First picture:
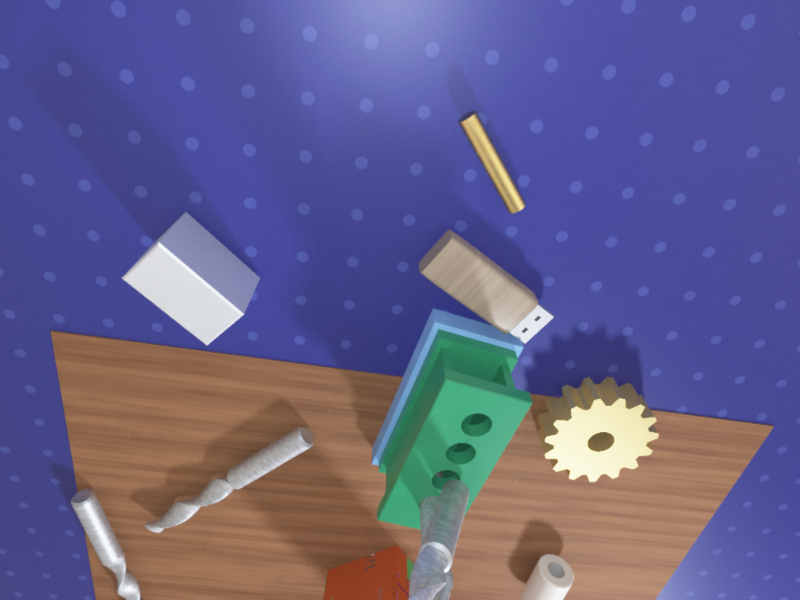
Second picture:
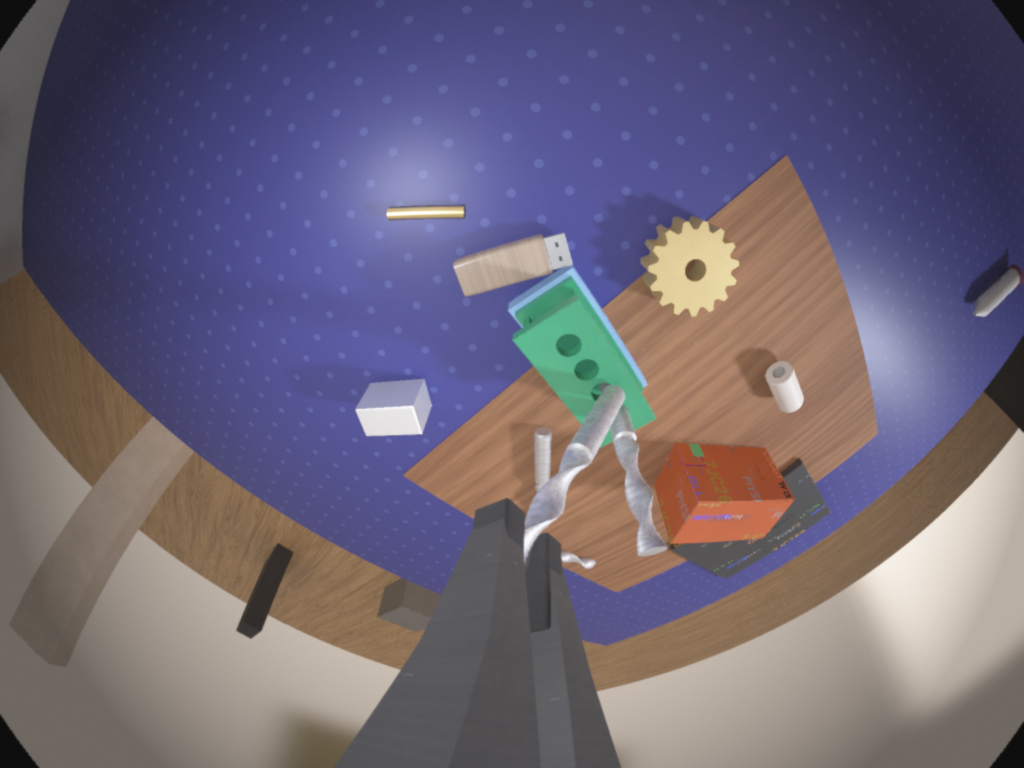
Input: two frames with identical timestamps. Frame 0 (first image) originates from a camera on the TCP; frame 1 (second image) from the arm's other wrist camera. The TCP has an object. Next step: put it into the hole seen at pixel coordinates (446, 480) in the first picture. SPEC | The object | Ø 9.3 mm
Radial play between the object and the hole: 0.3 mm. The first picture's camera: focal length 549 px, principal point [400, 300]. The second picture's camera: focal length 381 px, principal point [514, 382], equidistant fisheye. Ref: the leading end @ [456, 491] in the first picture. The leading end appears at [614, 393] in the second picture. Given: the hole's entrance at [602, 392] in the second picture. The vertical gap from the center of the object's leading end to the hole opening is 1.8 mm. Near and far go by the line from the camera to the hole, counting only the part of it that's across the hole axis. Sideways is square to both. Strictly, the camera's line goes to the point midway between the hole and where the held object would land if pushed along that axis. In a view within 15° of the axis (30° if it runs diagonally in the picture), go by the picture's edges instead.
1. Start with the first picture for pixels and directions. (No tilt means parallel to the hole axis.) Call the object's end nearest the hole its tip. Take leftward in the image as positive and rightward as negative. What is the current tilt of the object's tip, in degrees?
-11.7°
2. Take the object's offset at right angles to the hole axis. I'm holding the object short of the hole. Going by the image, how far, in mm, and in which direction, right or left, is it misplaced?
2.9 mm, right
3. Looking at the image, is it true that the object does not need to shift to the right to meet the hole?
Yes
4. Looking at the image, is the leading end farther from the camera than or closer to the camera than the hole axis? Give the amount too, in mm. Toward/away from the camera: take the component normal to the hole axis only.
3.6 mm farther
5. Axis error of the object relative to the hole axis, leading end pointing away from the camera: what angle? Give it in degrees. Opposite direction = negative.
24.6
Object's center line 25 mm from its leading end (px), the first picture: [443, 529]
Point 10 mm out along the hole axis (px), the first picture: [448, 504]
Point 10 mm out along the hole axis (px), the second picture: [606, 407]
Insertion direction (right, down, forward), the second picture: [0.04, -0.55, 0.83]
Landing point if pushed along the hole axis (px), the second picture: [613, 390]
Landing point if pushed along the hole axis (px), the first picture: [455, 486]
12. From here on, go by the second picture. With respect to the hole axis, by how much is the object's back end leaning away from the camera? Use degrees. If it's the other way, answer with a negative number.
-10.9
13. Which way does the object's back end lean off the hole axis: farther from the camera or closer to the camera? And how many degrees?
10.9 deg closer
